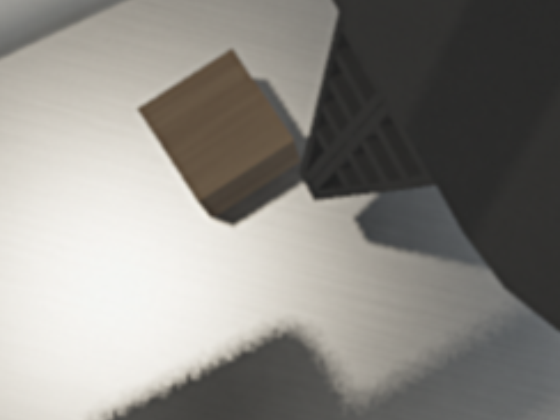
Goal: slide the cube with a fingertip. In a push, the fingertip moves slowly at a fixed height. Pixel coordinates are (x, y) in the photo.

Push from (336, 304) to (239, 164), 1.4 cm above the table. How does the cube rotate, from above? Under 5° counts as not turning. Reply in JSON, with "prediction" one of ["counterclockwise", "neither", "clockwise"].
{"prediction": "neither"}
